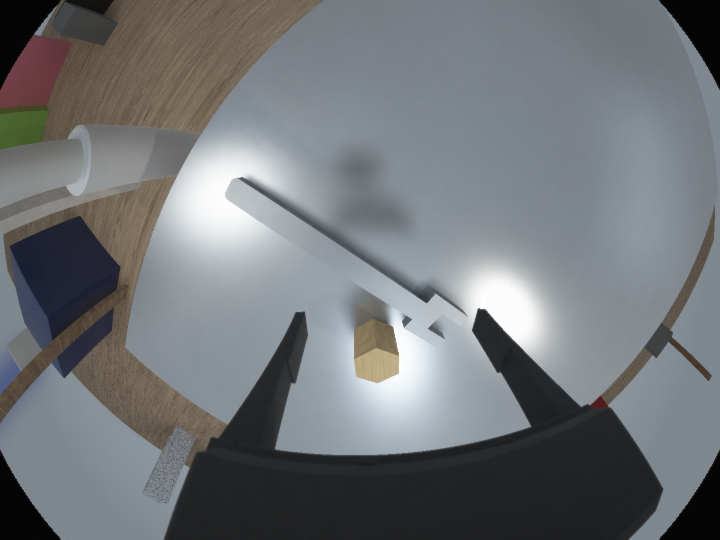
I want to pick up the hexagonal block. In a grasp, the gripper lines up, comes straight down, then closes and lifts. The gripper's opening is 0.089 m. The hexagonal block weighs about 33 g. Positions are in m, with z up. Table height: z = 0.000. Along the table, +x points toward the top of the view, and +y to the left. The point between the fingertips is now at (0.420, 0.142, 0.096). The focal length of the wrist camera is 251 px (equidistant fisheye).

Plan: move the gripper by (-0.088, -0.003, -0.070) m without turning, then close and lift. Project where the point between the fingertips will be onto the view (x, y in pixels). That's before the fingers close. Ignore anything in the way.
(381, 357)

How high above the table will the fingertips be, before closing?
0.026 m

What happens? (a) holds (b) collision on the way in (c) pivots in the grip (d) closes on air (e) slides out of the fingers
a
